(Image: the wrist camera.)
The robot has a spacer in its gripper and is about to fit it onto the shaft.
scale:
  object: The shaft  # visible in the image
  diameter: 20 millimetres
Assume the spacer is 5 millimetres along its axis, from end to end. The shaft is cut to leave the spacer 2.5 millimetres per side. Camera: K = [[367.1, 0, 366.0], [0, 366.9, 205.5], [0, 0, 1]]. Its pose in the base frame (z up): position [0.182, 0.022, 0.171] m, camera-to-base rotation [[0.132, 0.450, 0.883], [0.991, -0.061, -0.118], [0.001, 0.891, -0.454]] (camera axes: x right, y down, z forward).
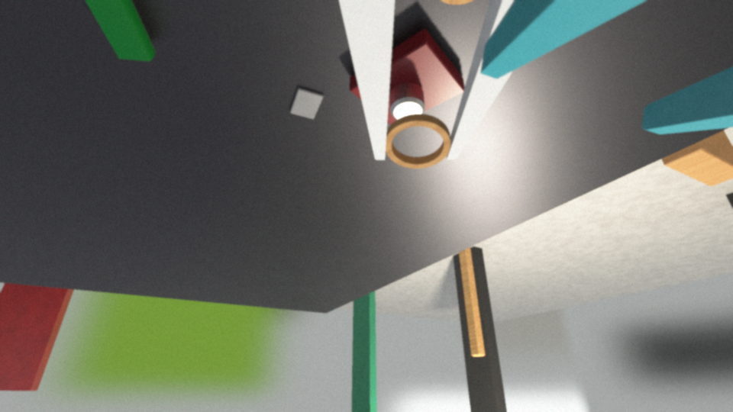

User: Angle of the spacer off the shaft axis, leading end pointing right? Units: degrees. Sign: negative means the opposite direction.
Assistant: 3
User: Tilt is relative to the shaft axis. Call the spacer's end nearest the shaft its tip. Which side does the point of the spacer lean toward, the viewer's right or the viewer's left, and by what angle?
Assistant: The viewer's right, 3°
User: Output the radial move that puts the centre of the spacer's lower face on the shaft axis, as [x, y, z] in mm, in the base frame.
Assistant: [17.8, -3.6, 0.0]
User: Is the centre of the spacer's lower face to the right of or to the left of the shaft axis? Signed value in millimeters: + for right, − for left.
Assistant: 4.0
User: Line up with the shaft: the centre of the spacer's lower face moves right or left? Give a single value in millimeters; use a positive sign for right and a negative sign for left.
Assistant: -4.0
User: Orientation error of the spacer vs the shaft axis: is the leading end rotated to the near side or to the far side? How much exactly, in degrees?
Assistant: Far side, 10°
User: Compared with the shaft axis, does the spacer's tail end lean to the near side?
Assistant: Yes
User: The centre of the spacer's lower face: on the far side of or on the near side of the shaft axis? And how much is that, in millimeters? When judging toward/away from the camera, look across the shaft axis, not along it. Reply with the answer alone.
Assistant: Near side, 17.7 mm
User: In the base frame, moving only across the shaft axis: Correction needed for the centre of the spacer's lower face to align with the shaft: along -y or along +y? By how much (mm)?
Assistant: -y, 3.6 mm
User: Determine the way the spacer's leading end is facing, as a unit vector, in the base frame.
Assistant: [0.18, 0.06, -0.98]
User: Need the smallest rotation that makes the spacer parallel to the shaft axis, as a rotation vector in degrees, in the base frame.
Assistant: [-4, 10, 0]
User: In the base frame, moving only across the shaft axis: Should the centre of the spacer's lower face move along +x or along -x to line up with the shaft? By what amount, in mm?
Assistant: +x, 17.8 mm
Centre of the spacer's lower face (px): (417, 138)
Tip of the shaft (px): (407, 112)
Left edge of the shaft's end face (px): (393, 113)
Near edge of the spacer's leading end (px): (416, 113)
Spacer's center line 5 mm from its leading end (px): (417, 146)
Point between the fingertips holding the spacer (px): (415, 156)
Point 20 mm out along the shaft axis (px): (409, 140)
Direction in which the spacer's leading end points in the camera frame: [0.09, -0.80, 0.59]
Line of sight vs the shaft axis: 49°
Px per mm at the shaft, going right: 1.8
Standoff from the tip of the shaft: 32.8 mm
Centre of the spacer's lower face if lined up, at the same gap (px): (410, 159)
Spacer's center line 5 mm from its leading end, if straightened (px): (417, 147)
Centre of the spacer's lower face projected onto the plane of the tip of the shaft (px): (413, 88)
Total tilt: 11°
